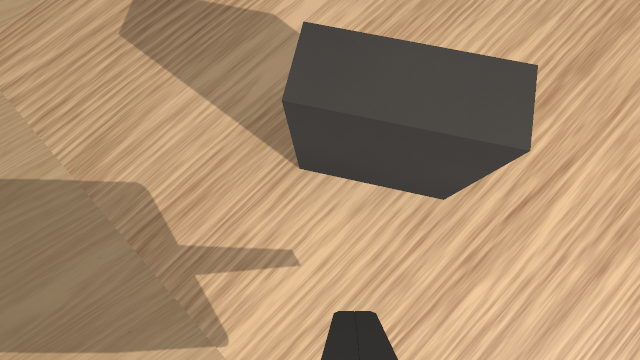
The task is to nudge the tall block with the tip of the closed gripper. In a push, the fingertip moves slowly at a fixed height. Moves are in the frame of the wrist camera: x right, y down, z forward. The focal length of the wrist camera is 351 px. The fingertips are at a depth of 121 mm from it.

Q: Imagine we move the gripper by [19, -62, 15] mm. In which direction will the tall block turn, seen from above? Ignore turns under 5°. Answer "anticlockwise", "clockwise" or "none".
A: anticlockwise

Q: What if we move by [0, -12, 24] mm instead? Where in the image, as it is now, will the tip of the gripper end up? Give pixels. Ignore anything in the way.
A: [348, 262]

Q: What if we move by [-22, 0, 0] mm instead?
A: [291, 314]
